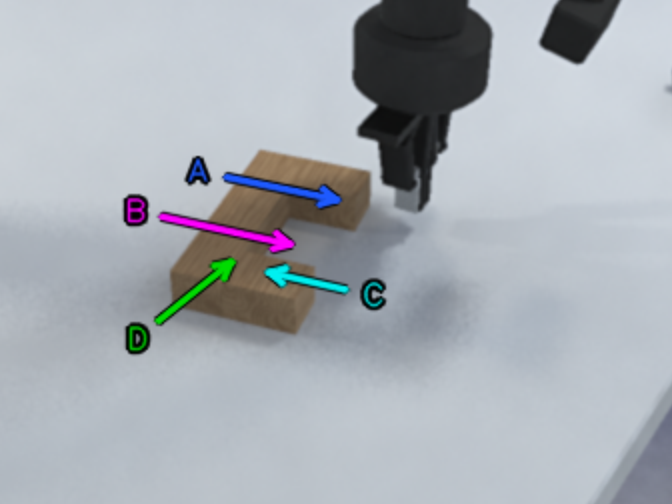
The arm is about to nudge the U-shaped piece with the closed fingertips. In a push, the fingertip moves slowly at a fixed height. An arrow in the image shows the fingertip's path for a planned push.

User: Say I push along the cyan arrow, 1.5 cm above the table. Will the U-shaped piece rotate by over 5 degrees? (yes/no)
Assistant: yes
